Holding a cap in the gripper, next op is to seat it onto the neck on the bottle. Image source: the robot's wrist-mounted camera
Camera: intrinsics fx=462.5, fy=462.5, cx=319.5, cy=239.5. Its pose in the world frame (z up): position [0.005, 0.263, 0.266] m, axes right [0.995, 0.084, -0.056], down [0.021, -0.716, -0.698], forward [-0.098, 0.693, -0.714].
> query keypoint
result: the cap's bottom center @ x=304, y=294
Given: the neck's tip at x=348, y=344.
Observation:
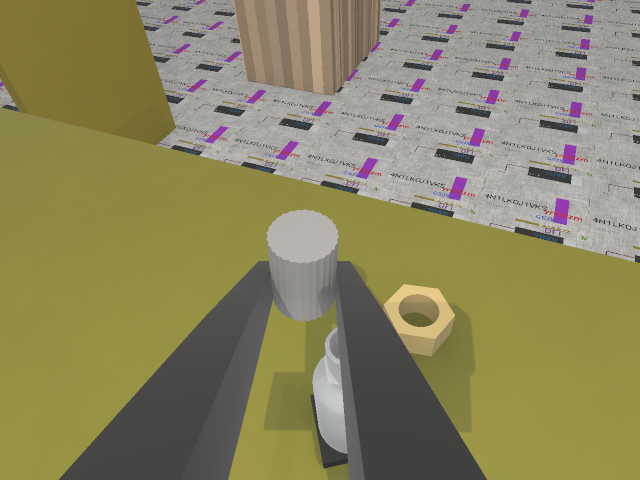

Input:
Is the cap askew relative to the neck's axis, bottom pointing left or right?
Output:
Left
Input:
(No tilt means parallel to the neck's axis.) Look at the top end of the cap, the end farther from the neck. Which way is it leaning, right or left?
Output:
Right
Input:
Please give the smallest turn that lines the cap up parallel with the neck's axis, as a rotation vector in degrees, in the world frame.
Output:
[-2, -4, 0]
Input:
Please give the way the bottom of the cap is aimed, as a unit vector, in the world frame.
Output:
[-0.07, 0.04, -1.00]
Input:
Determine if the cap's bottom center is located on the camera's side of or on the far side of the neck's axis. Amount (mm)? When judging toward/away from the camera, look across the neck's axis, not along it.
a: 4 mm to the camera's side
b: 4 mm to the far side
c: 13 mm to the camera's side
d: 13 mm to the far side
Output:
d
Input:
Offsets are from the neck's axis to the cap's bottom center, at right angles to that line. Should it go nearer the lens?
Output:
Yes
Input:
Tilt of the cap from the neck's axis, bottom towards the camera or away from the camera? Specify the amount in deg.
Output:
Away, 3.1°
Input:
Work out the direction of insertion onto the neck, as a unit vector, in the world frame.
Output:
[0.00, 0.00, -1.00]
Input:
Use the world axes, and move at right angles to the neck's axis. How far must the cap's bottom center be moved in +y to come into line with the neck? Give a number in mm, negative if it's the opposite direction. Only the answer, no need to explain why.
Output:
-11
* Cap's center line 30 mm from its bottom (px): x=302, y=239
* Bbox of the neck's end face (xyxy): [325, 324, 372, 365]
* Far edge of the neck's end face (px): x=346, y=324
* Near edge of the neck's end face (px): x=351, y=365
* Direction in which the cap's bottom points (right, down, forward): [-0.01, 0.66, 0.75]
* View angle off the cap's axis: 34.8°
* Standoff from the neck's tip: 15 mm
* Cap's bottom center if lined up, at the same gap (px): x=348, y=321
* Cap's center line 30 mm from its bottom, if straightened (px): x=296, y=235
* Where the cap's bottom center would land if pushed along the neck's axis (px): x=307, y=317
